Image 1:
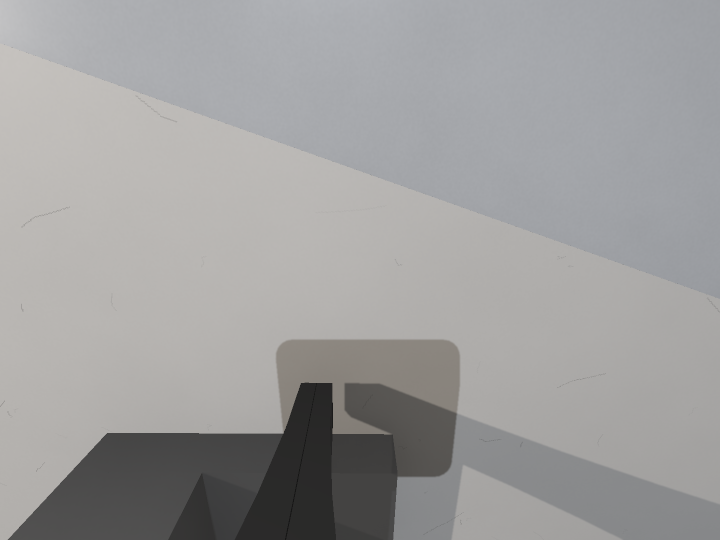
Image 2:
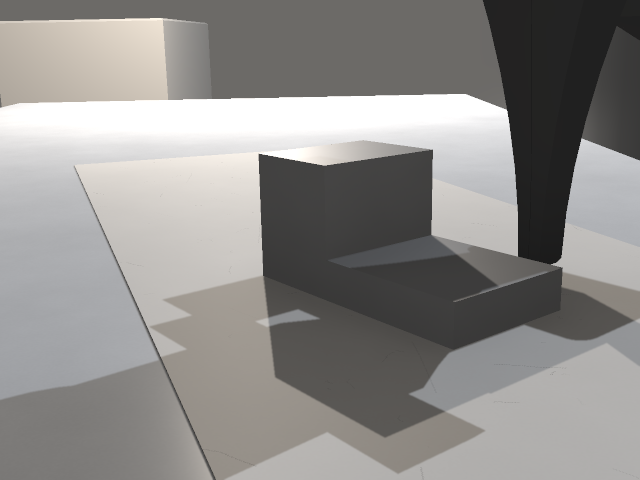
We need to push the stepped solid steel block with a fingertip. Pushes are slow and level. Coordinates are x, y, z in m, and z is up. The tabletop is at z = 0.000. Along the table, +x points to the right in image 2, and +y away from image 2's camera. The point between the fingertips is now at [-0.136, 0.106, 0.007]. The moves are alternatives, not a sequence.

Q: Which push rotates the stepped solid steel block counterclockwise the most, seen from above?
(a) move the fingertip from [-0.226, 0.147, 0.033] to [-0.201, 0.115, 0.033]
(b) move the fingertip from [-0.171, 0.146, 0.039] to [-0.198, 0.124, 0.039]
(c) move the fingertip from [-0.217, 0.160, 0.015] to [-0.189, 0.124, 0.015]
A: (b)

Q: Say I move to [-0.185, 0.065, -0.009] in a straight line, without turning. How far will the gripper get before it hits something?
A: About 0.015 m

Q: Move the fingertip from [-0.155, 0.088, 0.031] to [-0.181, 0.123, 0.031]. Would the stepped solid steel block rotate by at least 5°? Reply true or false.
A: true

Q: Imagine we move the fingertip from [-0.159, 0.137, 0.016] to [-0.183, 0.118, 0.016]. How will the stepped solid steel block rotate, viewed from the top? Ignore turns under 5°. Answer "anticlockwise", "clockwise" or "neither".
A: neither

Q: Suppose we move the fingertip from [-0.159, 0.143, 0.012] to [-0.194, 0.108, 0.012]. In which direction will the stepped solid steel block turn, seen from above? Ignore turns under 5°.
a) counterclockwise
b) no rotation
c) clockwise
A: b

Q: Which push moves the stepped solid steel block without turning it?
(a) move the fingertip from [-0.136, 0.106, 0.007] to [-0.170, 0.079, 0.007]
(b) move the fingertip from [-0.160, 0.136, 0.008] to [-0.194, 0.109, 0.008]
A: (b)

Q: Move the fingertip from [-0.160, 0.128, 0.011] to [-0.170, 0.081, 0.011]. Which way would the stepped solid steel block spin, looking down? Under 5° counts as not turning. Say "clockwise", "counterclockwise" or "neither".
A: clockwise

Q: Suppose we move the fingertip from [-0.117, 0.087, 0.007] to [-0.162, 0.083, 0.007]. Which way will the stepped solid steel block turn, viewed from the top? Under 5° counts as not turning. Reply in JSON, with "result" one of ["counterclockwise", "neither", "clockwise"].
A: {"result": "clockwise"}

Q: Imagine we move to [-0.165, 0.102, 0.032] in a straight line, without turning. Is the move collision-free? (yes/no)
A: yes

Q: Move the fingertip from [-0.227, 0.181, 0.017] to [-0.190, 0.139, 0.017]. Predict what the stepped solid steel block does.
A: It slides, and turns clockwise by about 10° (seen from above).

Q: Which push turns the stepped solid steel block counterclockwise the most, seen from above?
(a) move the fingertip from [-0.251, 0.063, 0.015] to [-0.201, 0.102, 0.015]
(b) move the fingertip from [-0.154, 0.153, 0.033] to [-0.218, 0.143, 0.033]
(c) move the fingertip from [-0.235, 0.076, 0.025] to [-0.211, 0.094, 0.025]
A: (b)

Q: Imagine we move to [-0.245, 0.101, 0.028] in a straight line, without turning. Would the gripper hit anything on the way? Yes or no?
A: Yes

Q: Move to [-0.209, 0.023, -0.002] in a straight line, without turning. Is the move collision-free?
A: No.
